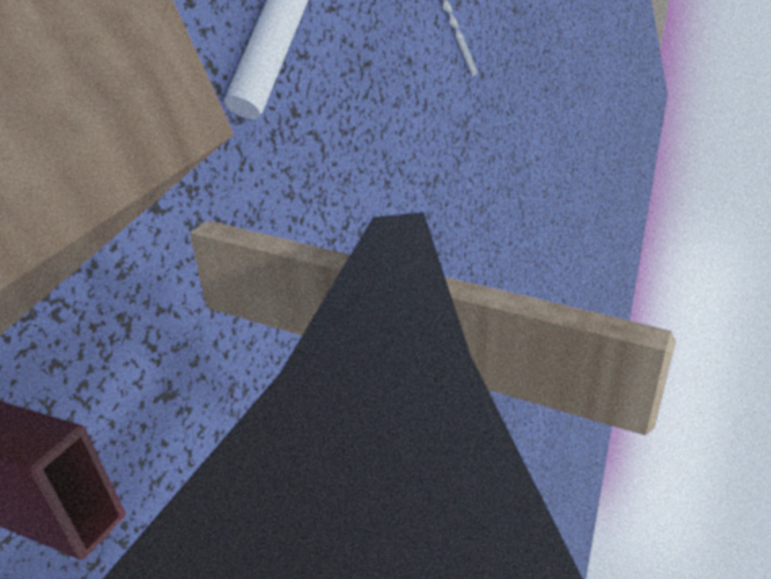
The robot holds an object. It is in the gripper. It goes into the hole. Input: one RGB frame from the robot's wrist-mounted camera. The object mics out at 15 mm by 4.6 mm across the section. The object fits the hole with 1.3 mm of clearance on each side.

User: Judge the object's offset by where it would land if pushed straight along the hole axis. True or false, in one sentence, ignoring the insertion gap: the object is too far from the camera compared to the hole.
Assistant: True, it is too far from the camera.
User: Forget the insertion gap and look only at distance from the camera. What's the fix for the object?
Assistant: Move it toward the camera.
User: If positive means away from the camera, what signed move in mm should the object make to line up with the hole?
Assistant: -8 mm
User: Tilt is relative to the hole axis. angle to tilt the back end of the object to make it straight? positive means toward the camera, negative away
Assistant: +4.9°
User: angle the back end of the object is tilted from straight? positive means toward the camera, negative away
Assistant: -4.9°
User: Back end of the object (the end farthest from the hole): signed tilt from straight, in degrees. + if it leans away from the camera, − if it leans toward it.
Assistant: 4.9°
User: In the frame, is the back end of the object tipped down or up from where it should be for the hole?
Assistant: down
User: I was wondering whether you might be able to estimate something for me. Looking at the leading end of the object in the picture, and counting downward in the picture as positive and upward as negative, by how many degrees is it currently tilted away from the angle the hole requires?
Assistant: -4.4°
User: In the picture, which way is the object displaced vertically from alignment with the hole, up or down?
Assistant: Up
